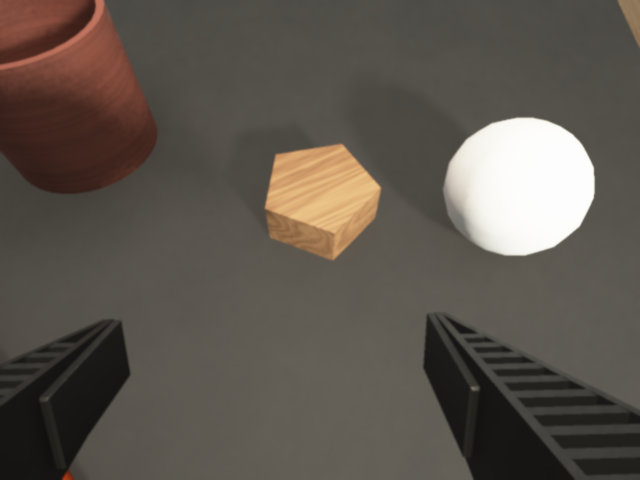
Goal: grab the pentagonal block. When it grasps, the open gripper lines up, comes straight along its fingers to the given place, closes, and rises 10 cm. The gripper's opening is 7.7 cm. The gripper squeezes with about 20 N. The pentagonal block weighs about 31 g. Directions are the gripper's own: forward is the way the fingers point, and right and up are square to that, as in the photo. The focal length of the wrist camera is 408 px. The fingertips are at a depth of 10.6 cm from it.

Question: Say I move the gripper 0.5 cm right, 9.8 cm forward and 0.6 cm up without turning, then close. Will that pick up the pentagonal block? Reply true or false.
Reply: false

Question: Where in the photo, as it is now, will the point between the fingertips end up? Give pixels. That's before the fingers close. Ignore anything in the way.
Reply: (301, 225)

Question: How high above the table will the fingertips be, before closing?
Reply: 1.5 cm

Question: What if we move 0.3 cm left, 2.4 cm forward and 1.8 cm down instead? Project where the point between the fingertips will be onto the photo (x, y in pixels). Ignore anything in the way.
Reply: (275, 353)
